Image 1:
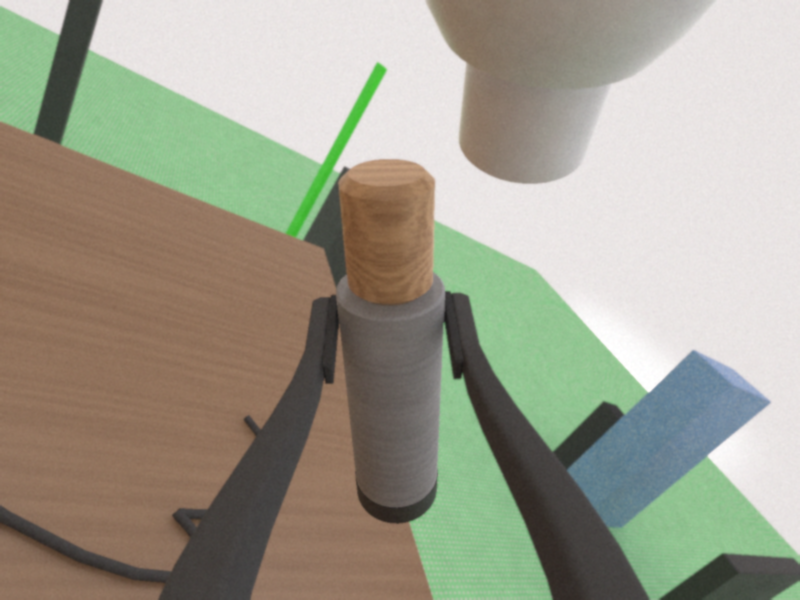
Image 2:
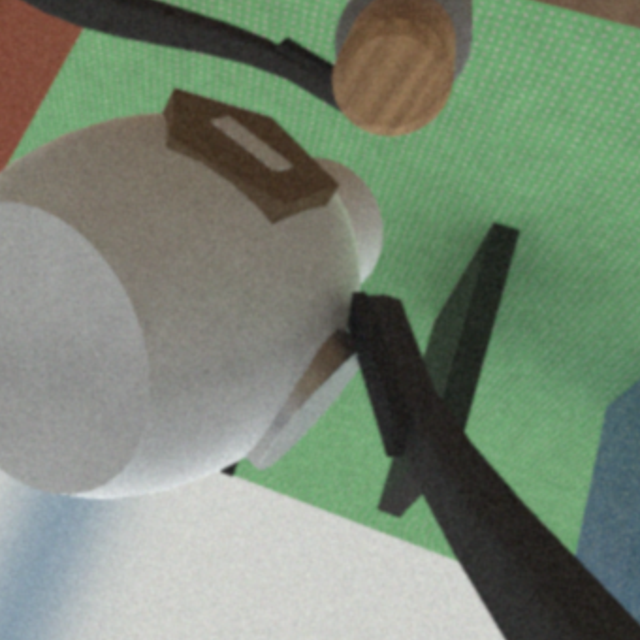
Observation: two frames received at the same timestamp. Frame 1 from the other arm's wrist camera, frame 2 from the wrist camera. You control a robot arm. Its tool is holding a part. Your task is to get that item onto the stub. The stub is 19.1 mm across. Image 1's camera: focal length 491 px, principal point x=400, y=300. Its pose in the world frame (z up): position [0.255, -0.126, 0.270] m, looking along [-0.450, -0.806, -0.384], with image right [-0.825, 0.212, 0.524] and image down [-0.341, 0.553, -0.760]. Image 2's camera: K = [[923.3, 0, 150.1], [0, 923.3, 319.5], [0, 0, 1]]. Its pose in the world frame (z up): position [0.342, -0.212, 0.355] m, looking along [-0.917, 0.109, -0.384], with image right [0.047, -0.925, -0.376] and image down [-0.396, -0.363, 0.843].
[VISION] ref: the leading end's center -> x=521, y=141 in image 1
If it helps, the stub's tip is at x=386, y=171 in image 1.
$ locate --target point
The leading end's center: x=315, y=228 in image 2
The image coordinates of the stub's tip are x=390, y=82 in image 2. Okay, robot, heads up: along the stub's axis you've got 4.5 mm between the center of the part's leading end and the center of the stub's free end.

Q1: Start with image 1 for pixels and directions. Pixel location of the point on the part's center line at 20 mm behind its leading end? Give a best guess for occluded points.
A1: x=545, y=38
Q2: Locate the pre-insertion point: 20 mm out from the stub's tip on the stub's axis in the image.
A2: x=383, y=58
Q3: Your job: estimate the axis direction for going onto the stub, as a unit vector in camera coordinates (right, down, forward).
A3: [0.02, 0.82, 0.57]
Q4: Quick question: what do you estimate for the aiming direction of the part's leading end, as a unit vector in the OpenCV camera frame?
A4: [0.01, 0.56, 0.83]
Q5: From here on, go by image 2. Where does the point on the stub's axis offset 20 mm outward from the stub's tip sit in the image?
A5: x=380, y=121
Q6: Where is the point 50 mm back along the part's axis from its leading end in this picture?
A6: x=147, y=300
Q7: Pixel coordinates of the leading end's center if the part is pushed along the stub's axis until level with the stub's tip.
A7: x=318, y=218
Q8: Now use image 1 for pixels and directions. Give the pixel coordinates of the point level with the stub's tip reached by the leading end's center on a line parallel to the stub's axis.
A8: x=518, y=163
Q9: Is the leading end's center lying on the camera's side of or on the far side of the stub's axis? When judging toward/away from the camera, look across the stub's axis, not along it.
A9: far side
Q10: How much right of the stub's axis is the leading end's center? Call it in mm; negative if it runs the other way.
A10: 25.9
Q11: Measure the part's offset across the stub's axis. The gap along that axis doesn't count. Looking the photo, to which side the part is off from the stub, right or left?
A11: Right
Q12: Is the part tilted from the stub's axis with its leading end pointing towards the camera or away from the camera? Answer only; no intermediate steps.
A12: away
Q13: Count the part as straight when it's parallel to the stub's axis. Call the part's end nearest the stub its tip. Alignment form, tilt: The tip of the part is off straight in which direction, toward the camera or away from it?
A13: The tip is off straight by 21° away from the camera.
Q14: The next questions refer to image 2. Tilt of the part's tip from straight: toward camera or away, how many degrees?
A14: Away, 6°
